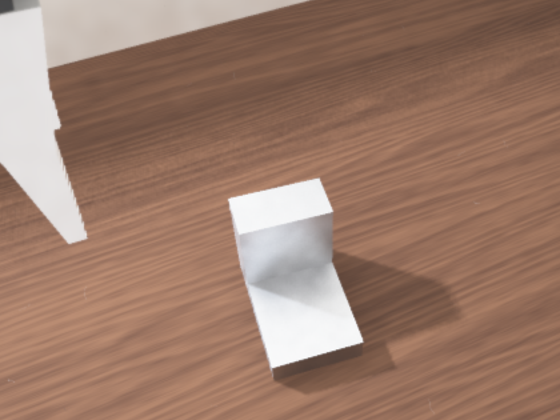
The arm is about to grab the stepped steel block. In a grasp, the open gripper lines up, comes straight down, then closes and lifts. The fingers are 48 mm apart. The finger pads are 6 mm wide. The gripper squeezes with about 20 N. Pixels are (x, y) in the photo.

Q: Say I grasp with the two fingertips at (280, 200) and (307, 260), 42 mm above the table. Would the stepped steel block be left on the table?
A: No.
